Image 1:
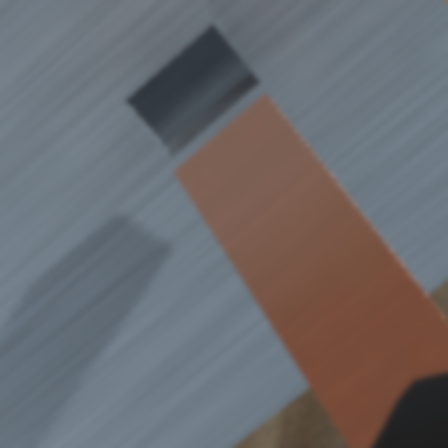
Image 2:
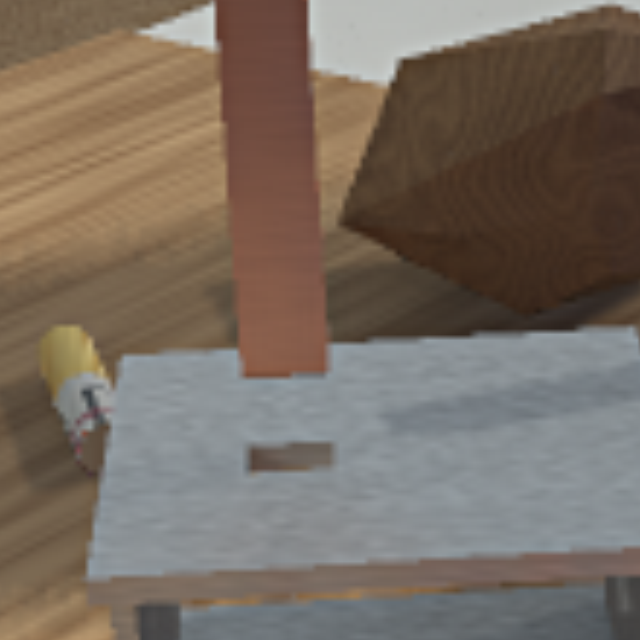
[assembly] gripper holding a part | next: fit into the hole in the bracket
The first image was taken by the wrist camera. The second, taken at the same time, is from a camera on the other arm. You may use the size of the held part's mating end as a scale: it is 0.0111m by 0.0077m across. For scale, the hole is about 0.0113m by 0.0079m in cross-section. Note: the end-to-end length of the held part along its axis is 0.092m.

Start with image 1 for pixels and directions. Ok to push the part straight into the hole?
No. Swing the part's tail end 5° left and 6° up in the image, pivoting on its tip. Shift the part 2.7 mm left and 3.1 mm up in the image. Then push it straight in.
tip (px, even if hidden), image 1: (239,156)
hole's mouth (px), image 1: (192,92)
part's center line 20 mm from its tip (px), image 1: (310,255)
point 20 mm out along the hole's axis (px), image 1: (237,159)
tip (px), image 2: (286,369)
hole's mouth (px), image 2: (291,457)
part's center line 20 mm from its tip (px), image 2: (275,215)
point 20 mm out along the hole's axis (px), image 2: (280,312)
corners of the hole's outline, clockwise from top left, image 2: (247,445), (334,440), (335,468), (246,473)
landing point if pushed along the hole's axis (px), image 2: (291,442)
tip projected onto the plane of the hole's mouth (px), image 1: (216,122)
